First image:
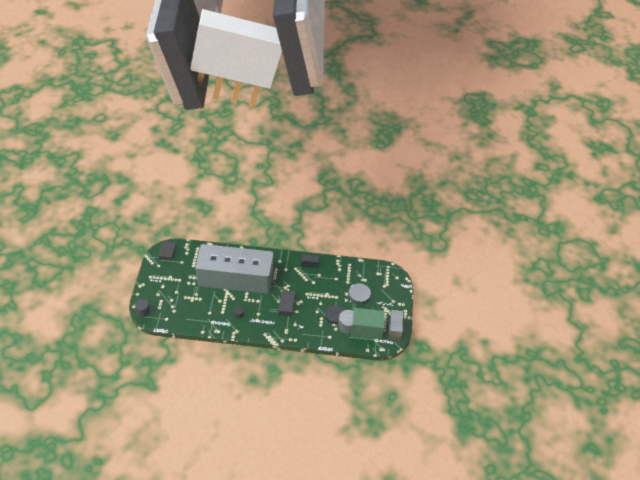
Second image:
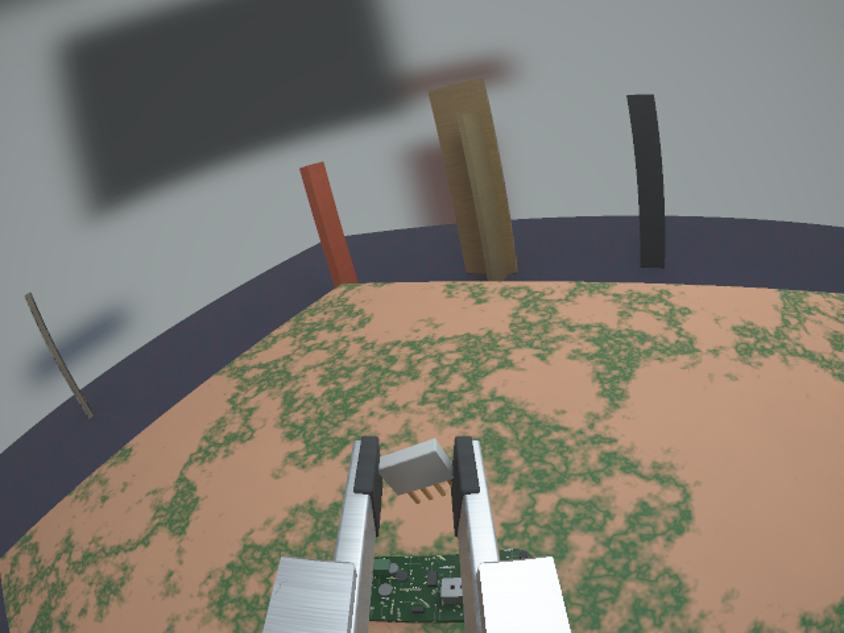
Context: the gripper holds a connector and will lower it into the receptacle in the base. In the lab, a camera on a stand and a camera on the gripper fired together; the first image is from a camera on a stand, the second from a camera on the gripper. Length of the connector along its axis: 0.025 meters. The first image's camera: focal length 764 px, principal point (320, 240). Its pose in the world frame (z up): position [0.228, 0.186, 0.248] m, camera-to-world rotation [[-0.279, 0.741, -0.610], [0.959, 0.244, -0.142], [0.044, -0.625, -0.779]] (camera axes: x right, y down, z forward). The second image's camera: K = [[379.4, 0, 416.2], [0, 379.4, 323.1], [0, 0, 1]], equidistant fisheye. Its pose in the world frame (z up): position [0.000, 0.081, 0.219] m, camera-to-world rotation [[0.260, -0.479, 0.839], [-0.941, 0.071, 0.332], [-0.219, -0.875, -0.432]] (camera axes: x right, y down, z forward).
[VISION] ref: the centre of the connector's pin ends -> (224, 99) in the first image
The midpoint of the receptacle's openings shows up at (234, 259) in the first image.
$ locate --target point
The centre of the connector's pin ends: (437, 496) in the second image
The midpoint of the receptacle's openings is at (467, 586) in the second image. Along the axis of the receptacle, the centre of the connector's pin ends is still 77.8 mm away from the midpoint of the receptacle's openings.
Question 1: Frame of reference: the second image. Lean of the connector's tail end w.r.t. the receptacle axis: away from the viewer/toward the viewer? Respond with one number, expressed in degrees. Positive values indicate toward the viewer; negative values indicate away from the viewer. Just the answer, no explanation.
-3

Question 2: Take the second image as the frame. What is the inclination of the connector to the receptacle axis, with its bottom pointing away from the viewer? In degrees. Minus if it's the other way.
-3

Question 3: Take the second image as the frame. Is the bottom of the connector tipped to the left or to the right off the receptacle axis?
Right

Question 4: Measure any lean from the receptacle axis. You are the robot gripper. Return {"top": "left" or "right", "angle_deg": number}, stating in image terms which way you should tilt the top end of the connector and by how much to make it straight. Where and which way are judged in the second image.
{"top": "right", "angle_deg": 13}

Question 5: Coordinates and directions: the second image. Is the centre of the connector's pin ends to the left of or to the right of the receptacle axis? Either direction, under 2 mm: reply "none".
none

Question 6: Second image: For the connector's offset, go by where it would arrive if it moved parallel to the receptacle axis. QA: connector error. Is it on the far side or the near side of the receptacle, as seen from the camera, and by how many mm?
Far side, 3.6 mm

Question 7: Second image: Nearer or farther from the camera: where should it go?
nearer

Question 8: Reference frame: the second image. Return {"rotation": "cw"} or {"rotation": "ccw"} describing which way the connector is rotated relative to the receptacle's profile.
{"rotation": "ccw"}

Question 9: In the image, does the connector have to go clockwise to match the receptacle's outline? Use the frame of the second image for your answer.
Yes.
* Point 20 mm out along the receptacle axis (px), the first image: (232, 224)
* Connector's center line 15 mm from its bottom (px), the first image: (235, 57)
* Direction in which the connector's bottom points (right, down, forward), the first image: [-0.28, 0.59, 0.76]
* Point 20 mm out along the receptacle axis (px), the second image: (462, 570)
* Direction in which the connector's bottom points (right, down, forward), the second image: [0.45, 0.81, 0.39]
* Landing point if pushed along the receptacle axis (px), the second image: (464, 580)
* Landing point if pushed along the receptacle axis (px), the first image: (236, 267)
